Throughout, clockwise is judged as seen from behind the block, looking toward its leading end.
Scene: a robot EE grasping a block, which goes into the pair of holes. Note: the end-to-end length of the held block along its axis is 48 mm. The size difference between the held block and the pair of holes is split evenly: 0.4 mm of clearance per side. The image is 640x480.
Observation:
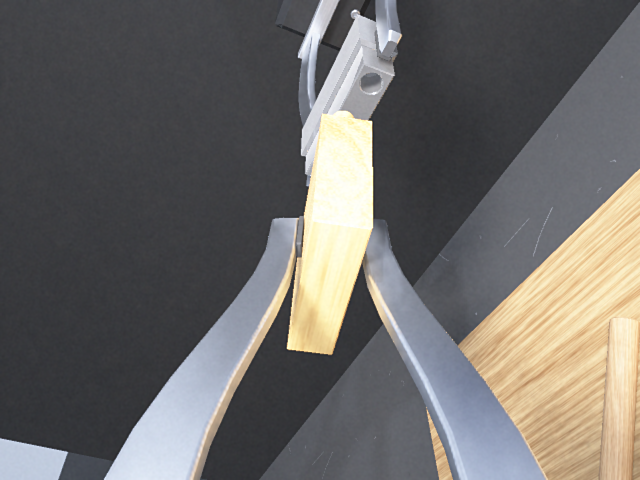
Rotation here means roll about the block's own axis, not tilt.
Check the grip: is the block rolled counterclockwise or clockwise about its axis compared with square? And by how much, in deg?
Clockwise, 9°
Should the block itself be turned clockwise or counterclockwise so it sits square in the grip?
Counterclockwise
